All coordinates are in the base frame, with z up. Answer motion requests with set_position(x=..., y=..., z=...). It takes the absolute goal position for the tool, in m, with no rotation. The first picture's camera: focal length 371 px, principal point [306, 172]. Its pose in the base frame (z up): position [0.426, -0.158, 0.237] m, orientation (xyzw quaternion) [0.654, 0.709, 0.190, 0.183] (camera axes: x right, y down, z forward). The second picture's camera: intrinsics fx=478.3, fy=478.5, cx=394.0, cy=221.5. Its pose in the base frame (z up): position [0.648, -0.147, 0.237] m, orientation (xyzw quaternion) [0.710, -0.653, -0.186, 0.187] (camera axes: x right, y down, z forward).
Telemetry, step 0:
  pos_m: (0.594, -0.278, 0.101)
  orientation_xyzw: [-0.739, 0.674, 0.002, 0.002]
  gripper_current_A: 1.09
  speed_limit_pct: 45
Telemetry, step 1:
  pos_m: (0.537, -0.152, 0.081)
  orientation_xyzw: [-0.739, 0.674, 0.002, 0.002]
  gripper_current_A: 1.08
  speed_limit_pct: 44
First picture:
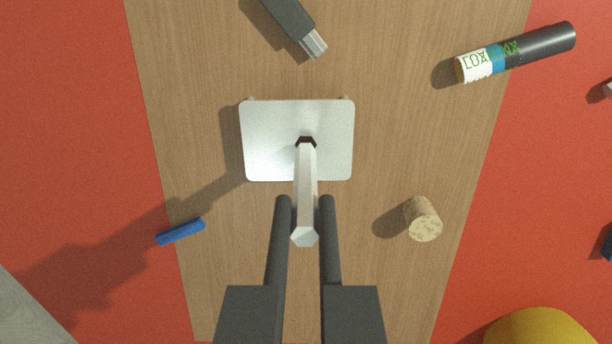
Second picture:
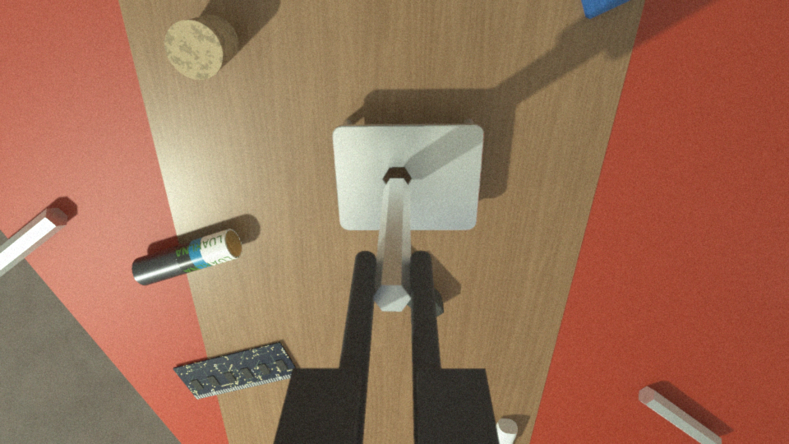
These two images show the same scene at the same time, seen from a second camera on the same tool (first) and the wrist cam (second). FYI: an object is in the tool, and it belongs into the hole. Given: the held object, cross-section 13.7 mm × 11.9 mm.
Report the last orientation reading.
[-0.739, 0.674, 0.002, 0.002]
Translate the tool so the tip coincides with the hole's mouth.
set_position(x=0.538, y=-0.152, z=0.071)
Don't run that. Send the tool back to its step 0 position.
set_position(x=0.594, y=-0.278, z=0.101)
